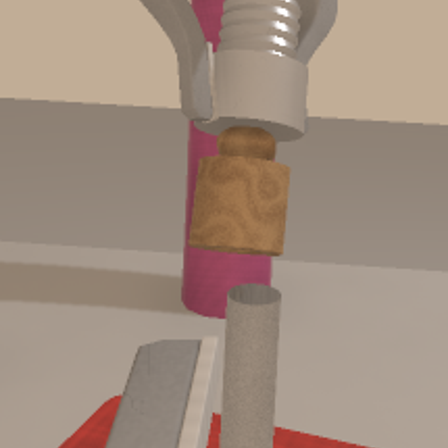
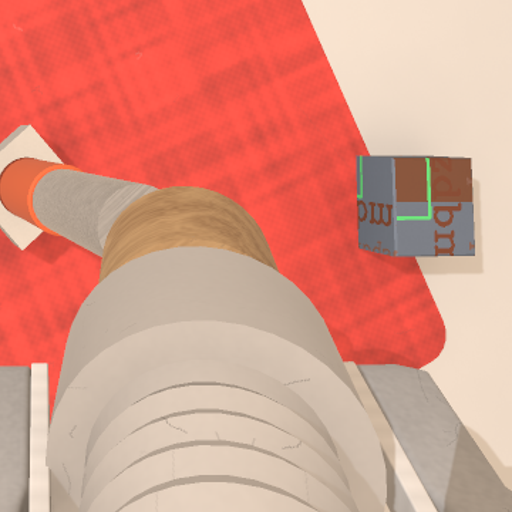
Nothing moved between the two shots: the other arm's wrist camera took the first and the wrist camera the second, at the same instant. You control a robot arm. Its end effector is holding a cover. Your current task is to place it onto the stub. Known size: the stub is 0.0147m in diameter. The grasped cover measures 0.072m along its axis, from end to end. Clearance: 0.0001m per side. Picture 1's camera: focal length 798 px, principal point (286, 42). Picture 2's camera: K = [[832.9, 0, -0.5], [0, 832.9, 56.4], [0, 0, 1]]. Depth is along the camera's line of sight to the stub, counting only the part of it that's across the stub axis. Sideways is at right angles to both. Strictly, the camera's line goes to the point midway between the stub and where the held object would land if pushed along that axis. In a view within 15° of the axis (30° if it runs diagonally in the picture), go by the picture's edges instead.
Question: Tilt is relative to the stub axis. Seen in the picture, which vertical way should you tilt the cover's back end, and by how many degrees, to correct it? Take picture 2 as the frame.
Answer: Up, 19°

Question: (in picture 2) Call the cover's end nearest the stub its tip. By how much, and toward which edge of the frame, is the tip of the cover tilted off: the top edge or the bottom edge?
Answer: 19° toward the top edge

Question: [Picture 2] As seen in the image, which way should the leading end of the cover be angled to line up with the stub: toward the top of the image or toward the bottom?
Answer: bottom

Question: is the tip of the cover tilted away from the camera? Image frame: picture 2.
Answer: yes

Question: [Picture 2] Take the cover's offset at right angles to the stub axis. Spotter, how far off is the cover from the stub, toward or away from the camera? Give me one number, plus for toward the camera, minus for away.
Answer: -4.9 mm

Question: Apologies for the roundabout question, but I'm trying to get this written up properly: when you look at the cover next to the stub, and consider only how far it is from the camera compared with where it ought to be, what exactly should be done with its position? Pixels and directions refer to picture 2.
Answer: Move it closer to the camera

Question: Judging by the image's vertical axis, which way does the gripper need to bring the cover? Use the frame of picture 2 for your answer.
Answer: Up
